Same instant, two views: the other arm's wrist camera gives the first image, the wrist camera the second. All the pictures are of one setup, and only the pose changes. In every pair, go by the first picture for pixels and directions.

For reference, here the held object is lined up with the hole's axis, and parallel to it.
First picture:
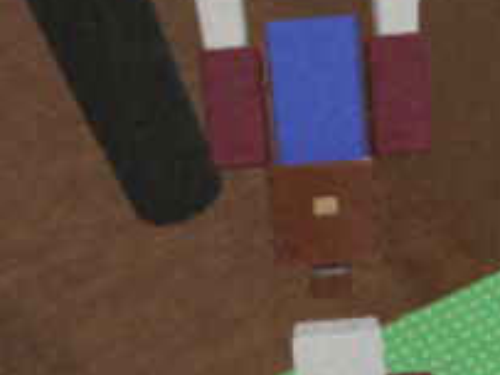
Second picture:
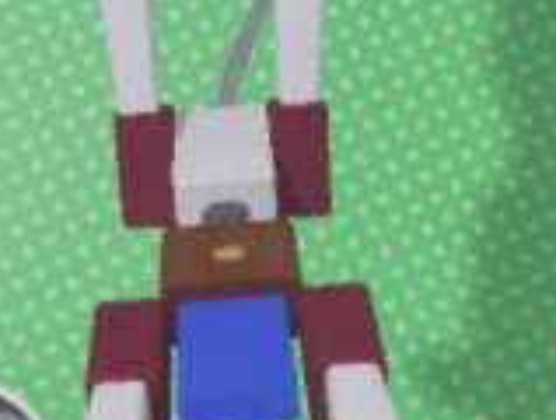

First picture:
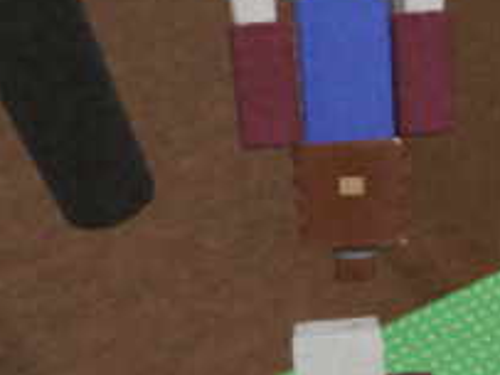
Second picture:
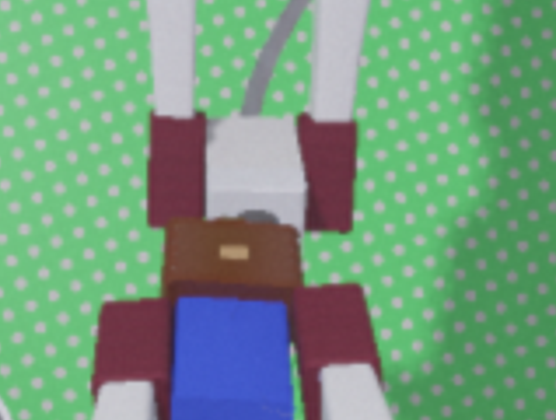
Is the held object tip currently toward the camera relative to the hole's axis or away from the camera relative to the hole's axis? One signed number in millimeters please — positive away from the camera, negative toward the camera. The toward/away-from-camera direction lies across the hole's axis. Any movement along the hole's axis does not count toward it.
-3

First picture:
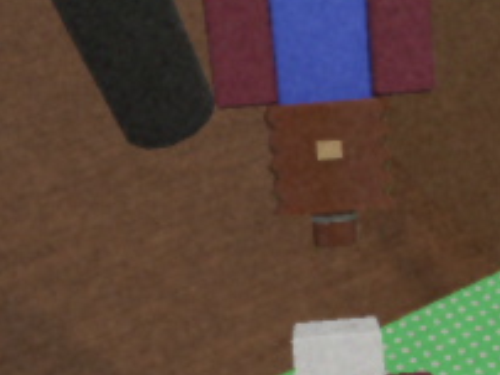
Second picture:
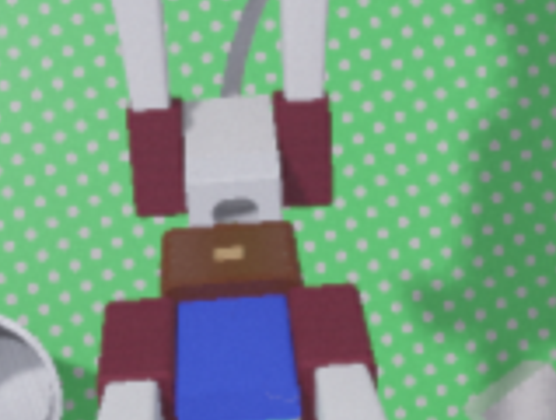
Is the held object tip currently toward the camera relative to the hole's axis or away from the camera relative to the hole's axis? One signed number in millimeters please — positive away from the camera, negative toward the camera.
-5

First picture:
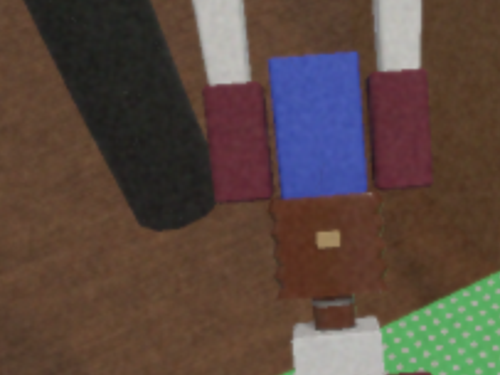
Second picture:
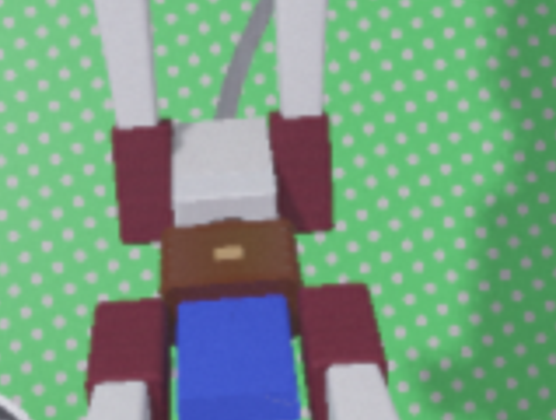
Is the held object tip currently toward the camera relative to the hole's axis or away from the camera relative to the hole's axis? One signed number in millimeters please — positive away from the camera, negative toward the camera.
0

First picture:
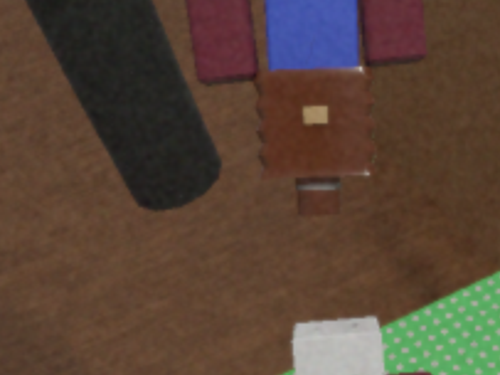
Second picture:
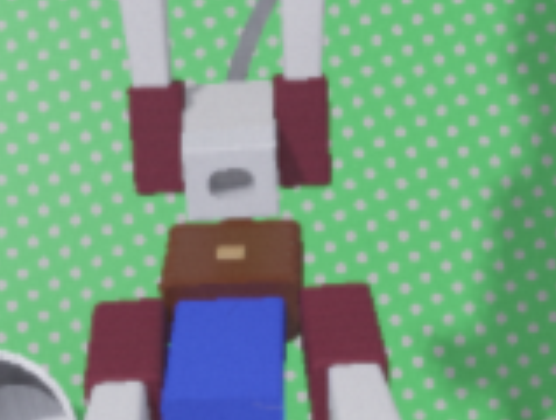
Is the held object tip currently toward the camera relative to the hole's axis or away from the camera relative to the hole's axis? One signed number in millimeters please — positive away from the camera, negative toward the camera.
-1

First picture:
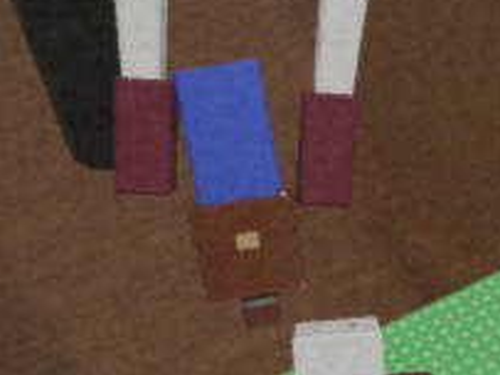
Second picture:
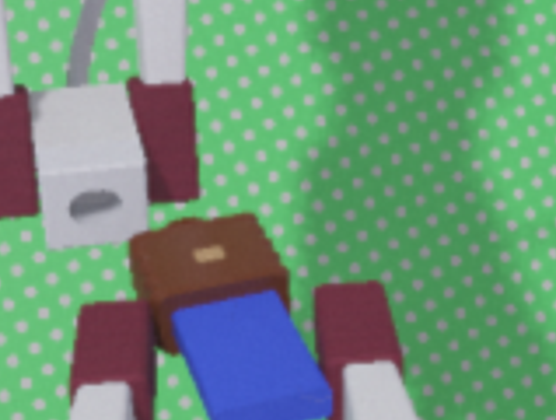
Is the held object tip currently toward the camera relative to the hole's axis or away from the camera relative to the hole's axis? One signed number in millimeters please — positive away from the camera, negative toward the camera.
5
